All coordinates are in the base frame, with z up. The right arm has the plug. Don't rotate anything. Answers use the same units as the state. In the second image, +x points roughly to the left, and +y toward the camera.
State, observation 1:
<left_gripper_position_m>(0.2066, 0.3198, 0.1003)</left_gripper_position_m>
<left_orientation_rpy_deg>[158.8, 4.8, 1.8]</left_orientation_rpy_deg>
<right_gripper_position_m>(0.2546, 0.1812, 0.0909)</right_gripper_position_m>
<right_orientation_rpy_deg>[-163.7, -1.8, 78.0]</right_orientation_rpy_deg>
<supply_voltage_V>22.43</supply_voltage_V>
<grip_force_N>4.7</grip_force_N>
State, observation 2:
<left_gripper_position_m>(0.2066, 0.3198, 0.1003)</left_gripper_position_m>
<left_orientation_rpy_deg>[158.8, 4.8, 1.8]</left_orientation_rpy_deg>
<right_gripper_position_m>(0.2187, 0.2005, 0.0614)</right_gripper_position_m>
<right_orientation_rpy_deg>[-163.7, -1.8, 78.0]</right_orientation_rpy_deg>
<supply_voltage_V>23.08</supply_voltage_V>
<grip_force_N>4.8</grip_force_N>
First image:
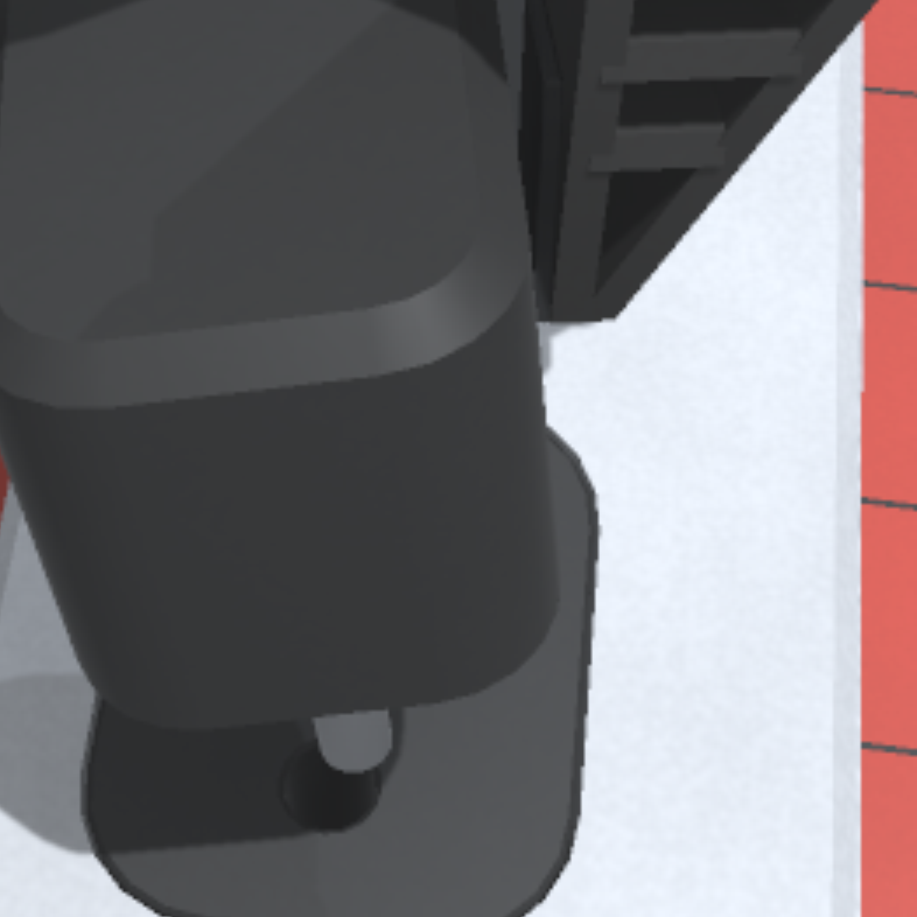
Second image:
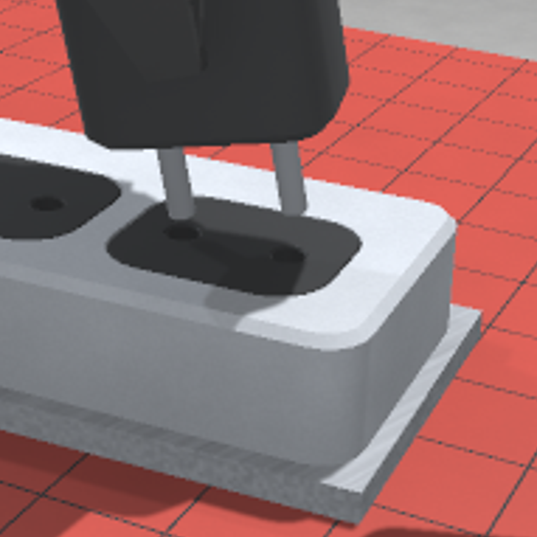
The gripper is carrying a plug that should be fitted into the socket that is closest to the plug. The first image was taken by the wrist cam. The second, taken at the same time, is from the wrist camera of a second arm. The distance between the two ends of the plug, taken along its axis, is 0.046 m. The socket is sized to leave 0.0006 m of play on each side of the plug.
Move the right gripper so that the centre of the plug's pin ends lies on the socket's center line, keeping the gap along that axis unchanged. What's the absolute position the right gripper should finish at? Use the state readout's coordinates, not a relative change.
(0.2191, 0.2006, 0.0614)
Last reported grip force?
4.8 N
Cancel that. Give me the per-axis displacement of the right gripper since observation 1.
(-0.0359, 0.0193, -0.0295)
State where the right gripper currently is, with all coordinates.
(0.2187, 0.2005, 0.0614)
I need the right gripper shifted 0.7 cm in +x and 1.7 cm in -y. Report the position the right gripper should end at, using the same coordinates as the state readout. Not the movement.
(0.2257, 0.1835, 0.0614)
